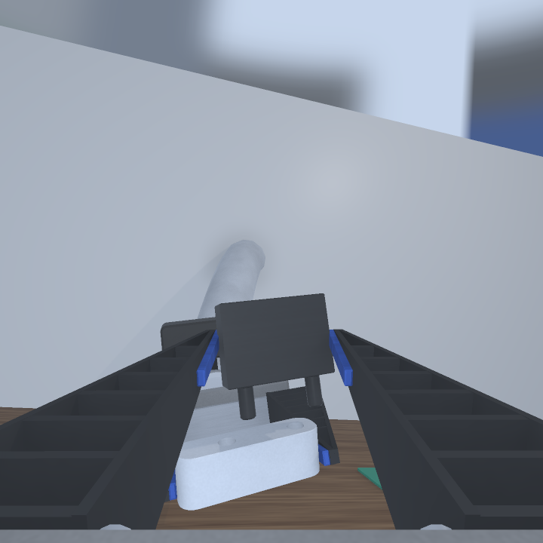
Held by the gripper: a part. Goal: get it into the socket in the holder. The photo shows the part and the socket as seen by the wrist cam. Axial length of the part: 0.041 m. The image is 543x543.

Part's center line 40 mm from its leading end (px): (269, 301)

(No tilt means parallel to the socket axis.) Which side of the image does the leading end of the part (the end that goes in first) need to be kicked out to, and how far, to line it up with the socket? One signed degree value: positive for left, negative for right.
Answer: 3°

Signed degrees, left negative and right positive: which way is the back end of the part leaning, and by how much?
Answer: -3°
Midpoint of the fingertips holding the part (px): (274, 335)
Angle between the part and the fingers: 107°

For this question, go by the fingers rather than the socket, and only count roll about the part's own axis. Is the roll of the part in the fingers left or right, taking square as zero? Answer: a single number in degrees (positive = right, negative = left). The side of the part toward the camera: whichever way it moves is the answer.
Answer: 17

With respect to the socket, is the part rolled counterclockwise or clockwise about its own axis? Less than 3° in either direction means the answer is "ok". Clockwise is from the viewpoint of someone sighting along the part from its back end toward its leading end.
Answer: Clockwise

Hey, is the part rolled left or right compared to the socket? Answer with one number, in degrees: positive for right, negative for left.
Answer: -5

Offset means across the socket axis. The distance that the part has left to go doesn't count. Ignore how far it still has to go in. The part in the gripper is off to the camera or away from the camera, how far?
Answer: Away from the camera, 3.9 mm.
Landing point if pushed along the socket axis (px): (283, 427)
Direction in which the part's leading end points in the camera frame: [0.12, 0.98, -0.13]
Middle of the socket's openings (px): (262, 433)

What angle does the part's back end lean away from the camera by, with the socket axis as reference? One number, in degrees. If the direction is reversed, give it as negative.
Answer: 9

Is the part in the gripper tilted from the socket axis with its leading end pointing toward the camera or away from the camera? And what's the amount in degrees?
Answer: Toward, 9°

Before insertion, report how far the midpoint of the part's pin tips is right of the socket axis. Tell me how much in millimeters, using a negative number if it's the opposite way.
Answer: 7.8
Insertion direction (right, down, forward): [0.06, 1.00, 0.02]
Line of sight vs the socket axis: 67°
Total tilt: 9°
